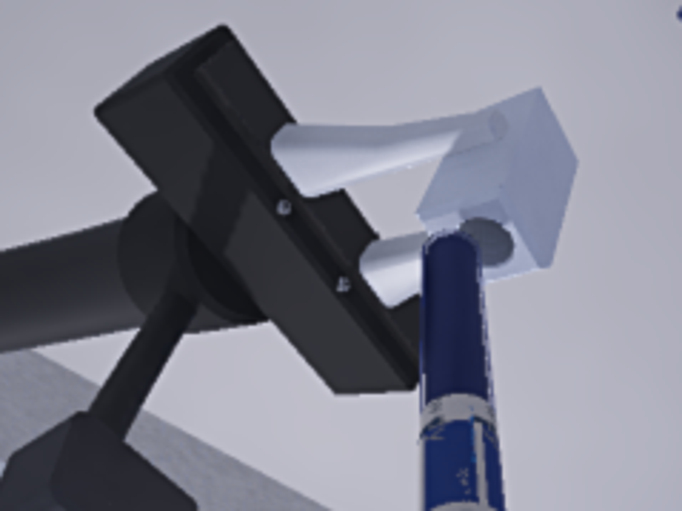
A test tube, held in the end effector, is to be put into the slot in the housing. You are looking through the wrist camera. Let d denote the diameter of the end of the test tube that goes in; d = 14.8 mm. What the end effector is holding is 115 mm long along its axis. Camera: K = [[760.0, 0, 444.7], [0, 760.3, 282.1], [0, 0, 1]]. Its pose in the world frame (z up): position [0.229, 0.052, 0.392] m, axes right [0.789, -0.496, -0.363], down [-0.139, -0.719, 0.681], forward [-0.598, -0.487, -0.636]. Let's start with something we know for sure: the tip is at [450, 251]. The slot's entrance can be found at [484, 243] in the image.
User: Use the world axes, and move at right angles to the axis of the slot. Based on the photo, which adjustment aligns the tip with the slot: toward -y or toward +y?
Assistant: -y

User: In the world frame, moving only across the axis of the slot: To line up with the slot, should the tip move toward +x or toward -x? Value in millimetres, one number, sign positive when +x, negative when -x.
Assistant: +5.5

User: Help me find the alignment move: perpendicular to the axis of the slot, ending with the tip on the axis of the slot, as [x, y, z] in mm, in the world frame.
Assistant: [5.5, -4.5, -0.7]

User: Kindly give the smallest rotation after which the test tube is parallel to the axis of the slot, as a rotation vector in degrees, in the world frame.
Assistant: [-3, -17, 1]

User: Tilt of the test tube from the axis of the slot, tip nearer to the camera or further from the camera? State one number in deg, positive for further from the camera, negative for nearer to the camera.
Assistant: +10

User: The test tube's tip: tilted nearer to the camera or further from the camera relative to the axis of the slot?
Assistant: further

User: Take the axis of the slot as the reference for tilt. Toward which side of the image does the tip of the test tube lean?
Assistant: Left

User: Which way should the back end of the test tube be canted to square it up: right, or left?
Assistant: It should be canted left.

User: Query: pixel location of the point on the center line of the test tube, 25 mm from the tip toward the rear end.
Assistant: [453, 315]

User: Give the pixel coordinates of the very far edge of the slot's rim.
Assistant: [475, 264]

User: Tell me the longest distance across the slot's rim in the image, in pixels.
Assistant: 60

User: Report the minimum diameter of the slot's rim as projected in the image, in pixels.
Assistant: 45

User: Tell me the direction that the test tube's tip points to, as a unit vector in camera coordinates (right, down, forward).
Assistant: [-0.02, -0.60, 0.80]

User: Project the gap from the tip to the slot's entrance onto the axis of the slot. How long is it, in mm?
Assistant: 6.5 mm
